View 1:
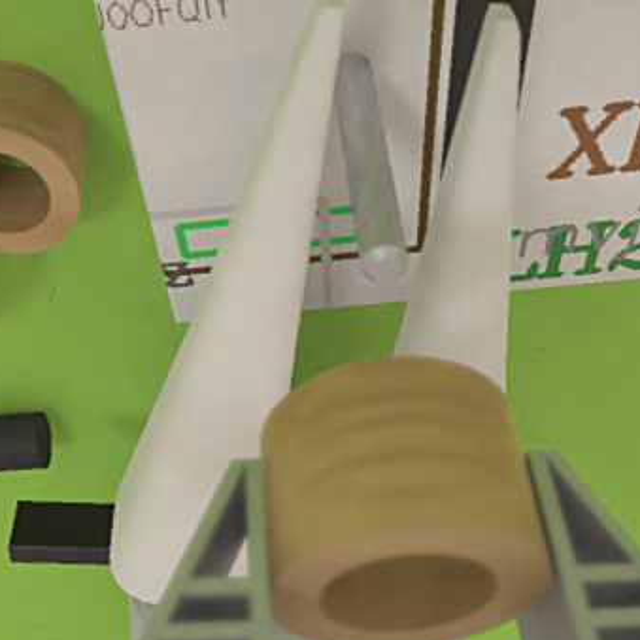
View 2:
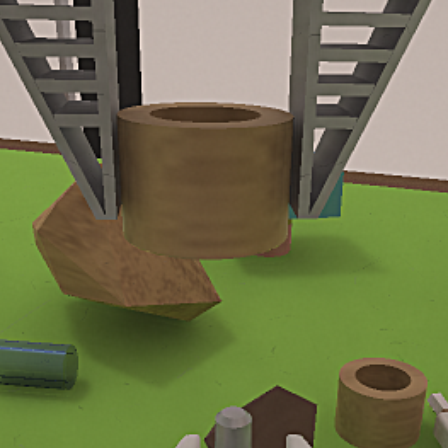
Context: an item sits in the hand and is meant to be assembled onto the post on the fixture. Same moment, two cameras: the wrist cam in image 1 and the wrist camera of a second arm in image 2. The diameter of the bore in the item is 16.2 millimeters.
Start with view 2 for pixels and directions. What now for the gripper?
Shift the item 5 mm right and 5 mm toward the camera. Then guide it straight on.
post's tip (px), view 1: [385, 270]
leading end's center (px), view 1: [383, 435]
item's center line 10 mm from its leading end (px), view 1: [396, 520]
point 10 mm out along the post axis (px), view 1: [395, 328]
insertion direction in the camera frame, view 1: [-0.04, -0.82, 0.57]
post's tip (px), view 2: [233, 412]
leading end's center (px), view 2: [205, 233]
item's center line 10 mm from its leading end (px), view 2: [205, 168]
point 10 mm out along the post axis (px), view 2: [234, 359]
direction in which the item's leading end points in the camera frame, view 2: [-0.02, 0.90, 0.44]
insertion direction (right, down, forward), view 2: [-0.02, 0.90, 0.44]
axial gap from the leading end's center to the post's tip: 30 mm
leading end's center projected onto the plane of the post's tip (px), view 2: [206, 397]
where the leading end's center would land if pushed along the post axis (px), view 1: [354, 239]
